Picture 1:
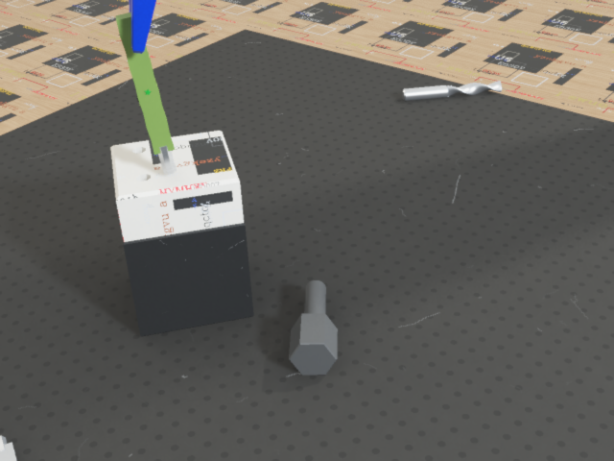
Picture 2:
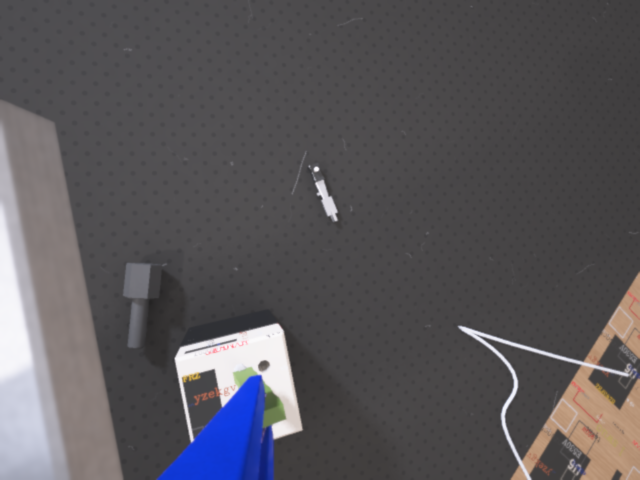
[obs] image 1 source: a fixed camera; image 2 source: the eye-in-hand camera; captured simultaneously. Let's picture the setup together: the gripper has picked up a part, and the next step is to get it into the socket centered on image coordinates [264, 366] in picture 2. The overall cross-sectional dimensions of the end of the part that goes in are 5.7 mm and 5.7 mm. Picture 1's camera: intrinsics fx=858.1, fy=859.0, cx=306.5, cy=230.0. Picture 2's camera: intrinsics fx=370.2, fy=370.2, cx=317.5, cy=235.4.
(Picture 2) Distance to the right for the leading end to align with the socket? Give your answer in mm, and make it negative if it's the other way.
11.5
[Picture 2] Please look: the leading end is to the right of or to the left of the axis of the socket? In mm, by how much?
Left, 11.5 mm
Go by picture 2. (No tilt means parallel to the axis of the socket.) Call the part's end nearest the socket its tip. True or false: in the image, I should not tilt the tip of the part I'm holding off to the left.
True
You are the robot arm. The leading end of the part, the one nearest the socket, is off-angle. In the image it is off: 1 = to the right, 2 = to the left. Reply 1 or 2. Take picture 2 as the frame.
2
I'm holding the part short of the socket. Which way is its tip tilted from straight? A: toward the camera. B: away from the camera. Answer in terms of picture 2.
B
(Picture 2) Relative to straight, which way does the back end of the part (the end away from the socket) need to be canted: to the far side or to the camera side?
Far side
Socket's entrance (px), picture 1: [143, 177]
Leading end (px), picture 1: [170, 170]
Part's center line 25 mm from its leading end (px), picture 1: [156, 121]
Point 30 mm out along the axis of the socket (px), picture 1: [133, 114]
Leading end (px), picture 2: [240, 369]
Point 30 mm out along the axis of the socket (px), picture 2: [271, 387]
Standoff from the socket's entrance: 2.5 mm
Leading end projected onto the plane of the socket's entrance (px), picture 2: [239, 368]
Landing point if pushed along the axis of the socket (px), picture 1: [170, 175]
